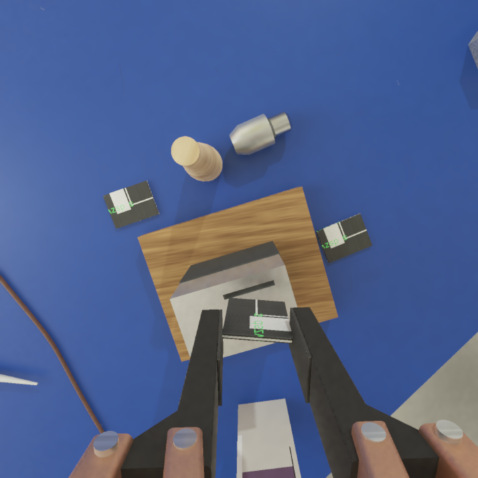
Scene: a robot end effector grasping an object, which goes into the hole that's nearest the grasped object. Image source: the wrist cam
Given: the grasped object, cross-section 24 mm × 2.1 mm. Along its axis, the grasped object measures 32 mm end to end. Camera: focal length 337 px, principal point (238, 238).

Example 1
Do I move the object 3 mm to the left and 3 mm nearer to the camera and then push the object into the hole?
No. Tilt the object's rear end 2° to the right and 3° nearer to the camera, pivoting on its leading end. Twist it 21° anticlockwise, as seen from its rear end. Then make that move, and guide it straight in.
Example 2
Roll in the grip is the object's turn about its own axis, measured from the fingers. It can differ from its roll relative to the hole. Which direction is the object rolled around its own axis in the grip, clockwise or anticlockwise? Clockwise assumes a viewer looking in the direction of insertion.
clockwise
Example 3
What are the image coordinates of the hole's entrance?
(248, 290)
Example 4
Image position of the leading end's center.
(256, 301)
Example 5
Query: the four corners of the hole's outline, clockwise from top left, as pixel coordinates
(222, 295), (273, 280), (275, 285), (224, 300)
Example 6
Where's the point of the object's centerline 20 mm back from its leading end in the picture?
(256, 322)
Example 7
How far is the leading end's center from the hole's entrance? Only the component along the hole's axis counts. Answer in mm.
9 mm
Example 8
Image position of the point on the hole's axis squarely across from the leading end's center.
(249, 296)
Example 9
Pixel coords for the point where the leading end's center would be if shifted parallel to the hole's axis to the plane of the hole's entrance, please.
(255, 294)
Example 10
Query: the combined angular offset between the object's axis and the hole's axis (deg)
4
